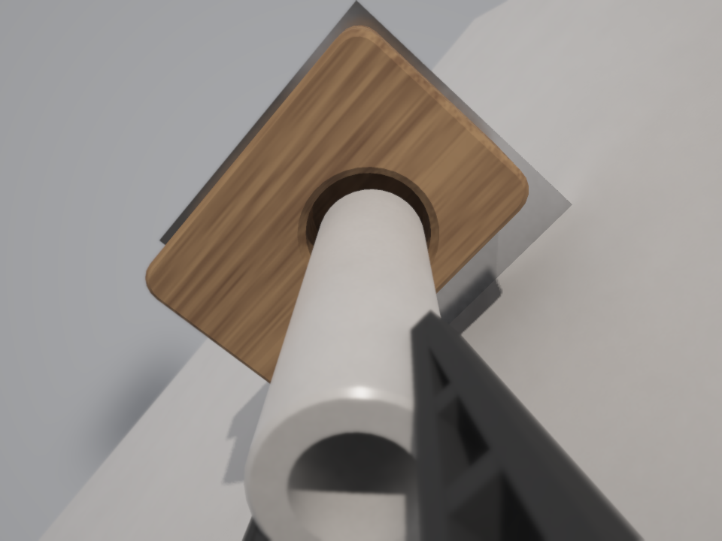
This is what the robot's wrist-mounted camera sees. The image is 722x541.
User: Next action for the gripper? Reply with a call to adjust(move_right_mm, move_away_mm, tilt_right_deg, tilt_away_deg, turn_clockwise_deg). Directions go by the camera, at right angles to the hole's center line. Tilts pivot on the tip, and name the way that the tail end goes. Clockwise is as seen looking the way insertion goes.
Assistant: adjust(-0.8, -0.7, 1, 1, 0)
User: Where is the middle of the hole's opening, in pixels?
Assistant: (368,236)
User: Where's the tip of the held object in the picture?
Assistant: (371,241)
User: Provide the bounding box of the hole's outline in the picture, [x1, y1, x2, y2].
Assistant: [305, 175, 431, 294]
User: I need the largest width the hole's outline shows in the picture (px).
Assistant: 126
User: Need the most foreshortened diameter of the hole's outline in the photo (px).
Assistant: 119
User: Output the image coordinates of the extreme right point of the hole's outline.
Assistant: (431,235)
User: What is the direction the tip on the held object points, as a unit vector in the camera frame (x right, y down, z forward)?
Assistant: [0.03, -0.34, 0.94]
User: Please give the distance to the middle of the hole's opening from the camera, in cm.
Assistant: 17.9 cm
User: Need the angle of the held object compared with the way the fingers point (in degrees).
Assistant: 2.4
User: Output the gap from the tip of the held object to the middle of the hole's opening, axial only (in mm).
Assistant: 2
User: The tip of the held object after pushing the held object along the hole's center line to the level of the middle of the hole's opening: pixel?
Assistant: (371,239)
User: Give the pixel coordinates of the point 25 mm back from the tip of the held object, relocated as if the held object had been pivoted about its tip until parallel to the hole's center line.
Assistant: (372,277)
